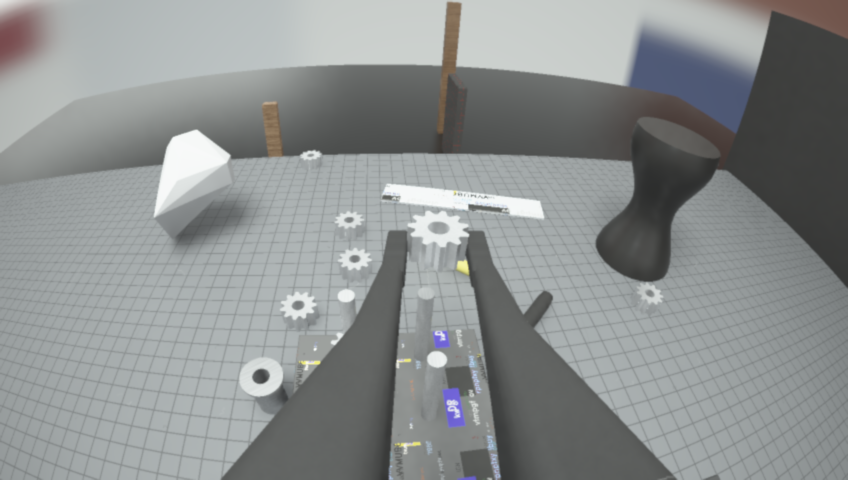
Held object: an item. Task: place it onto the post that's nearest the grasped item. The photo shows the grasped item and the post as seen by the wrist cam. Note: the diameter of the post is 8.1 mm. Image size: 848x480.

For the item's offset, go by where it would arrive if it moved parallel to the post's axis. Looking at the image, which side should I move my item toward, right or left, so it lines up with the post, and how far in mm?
Left, 2.6 mm
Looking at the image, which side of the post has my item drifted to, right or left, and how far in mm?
Right, 2.6 mm
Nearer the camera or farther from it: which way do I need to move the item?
Farther from it.
